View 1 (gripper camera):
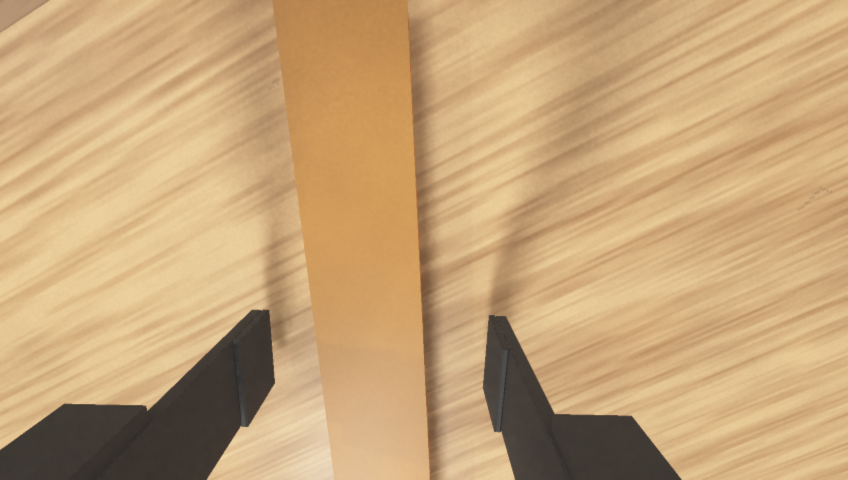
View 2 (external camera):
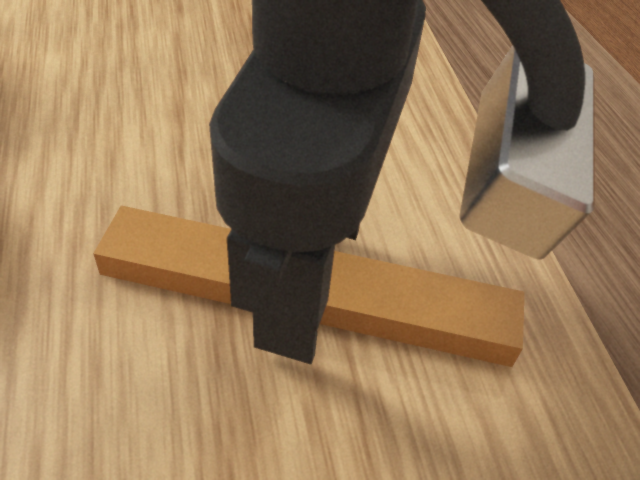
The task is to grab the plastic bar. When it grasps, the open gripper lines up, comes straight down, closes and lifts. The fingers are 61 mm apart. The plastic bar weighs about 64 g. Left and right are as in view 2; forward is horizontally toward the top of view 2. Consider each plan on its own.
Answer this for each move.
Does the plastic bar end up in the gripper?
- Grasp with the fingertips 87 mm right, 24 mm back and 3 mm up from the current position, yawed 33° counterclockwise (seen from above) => No
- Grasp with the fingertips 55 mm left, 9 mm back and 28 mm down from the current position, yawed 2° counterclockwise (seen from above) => No
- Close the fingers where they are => Yes
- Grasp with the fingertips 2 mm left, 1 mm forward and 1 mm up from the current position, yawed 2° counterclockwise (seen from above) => Yes
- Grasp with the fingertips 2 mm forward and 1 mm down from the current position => Yes
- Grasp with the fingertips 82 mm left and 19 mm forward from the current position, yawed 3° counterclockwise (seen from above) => Yes
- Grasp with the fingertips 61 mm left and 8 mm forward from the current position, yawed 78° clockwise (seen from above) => No
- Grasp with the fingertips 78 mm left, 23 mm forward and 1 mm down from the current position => Yes
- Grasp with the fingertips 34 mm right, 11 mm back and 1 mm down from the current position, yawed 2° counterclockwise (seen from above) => Yes
